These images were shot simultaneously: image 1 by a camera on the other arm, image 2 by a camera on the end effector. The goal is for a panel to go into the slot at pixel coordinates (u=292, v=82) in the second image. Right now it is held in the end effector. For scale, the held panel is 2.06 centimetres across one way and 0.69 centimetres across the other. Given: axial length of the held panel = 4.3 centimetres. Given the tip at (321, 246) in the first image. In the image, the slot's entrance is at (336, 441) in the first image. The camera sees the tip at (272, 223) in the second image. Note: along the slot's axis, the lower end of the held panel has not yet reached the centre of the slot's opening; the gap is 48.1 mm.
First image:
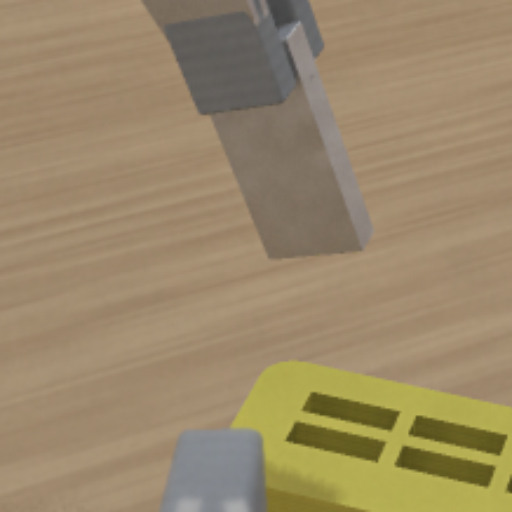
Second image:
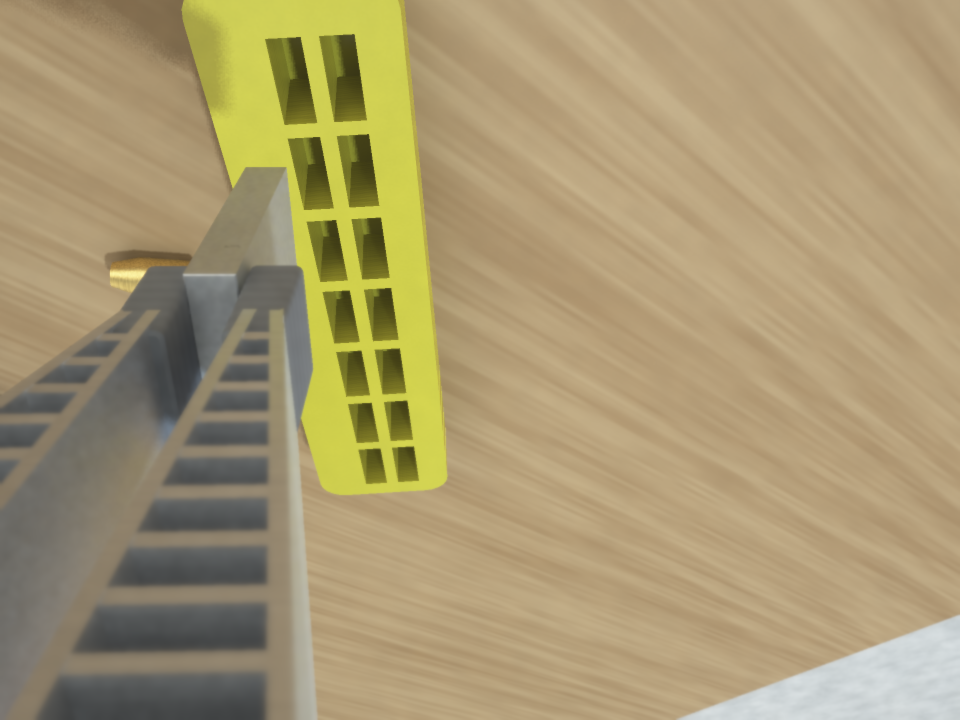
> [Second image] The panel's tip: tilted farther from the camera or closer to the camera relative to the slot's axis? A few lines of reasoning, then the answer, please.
Tip at (272, 223)
30 mm back along its center line: (238, 301)
If it were straight, that would be at (256, 355)
The difference has a component of 42.5 px closer to the camera
At about 4.34 px/mm, that's 42.5 / 4.34 = 9.8 mm
Its rear end leans asin(9.8 / 30) = 19° that way, so its tip points farther from the camera
So: Farther
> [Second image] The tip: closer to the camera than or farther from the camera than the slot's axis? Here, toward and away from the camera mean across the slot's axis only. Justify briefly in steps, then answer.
The second image: tip at (272, 223), slot at (292, 82)
The first image: tip at (321, 246), slot at (336, 441)
Let g be the gap along the axis, d the offset away from the second image's camera, and s the offset to the right in the second image
s ≈ -0.4 mm
In the second image it looks 24.1 mm out along the axis: 0.57 g + 0.82 d = 24.1
In the first image it looks 37.7 mm out along the axis: 0.76 g - 0.36 d + 0.55 s = 37.7
Solving: g = 48.0 mm, d = -4.0 mm
So: Closer
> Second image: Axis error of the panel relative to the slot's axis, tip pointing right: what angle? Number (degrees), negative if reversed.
7
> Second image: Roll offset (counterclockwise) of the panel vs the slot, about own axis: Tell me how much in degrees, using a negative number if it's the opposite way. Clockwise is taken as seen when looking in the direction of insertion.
-2
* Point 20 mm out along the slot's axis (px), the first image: (337, 368)
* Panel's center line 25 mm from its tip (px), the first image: (277, 129)
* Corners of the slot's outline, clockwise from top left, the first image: (295, 421), (386, 441), (377, 462), (284, 441)
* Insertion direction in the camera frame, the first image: [-0.05, 0.69, 0.72]
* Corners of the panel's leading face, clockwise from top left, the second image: (245, 166), (286, 166), (298, 277), (260, 277)
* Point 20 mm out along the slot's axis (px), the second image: (285, 142)
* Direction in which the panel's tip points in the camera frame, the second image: [-0.03, -0.51, 0.86]
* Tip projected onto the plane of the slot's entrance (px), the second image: (292, 65)
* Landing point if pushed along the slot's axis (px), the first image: (319, 435)
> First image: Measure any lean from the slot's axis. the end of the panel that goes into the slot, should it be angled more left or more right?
left
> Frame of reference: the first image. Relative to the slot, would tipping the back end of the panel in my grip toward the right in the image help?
Yes
